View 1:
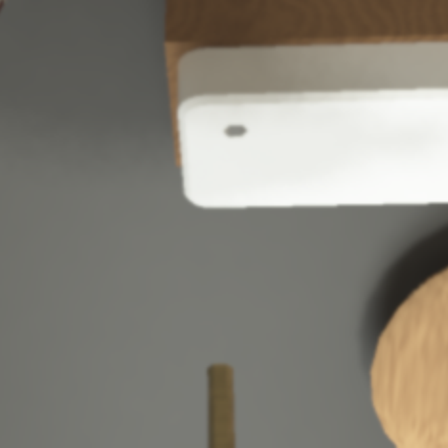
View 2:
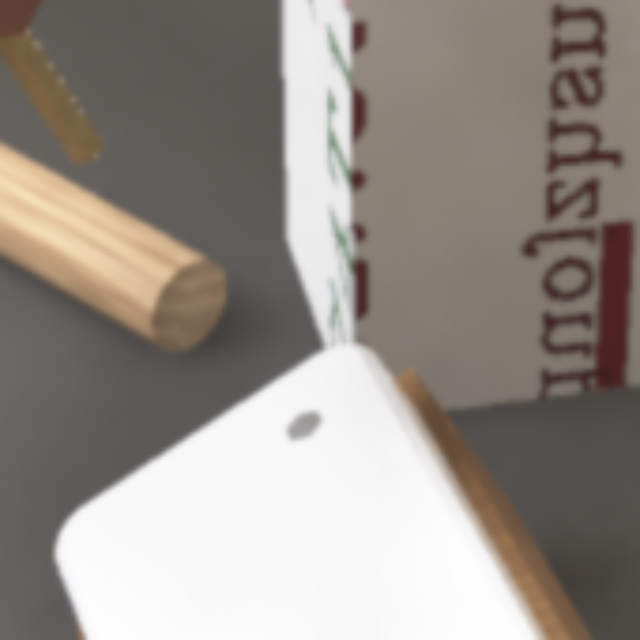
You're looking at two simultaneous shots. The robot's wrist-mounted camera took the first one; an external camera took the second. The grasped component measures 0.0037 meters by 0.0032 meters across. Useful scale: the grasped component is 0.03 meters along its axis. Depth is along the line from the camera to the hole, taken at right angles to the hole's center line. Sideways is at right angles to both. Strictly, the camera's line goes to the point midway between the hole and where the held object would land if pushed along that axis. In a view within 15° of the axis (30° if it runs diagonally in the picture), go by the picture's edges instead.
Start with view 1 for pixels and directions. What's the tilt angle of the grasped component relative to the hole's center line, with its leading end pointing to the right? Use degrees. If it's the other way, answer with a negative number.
0.9
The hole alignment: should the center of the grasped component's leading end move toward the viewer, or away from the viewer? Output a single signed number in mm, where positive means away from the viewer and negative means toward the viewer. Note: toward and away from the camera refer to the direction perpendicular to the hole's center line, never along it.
-0.6
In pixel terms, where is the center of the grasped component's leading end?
(220, 366)
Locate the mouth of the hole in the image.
(235, 131)
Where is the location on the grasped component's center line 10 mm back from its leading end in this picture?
(221, 443)
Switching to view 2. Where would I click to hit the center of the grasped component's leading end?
(89, 153)
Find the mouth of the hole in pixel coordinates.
(303, 424)
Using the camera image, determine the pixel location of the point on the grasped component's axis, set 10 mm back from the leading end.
(35, 73)
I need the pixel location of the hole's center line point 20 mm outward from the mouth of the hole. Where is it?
(202, 295)
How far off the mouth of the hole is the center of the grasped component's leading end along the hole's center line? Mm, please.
37.9 mm
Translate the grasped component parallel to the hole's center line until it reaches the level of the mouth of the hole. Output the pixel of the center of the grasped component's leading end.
(287, 407)
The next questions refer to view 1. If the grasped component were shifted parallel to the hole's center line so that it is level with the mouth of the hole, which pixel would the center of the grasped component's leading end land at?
(213, 134)
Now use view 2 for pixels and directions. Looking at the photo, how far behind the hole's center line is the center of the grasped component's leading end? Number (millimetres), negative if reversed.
3.8
